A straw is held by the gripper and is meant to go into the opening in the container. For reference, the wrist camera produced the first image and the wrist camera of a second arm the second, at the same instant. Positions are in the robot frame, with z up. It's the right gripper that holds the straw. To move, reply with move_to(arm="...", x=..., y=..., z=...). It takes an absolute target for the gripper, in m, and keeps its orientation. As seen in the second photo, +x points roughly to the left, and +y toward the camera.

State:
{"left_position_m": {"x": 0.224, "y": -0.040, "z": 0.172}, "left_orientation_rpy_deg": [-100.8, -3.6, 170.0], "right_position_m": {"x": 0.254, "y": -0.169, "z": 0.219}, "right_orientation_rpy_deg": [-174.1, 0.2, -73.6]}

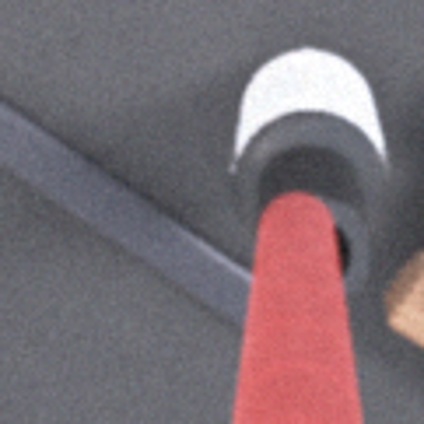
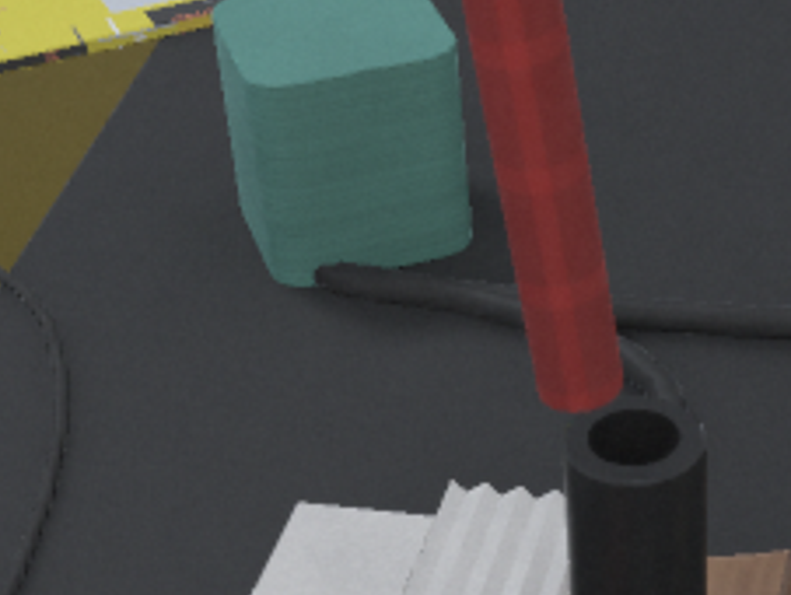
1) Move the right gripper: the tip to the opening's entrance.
move_to(arm="right", x=0.248, y=-0.173, z=0.208)
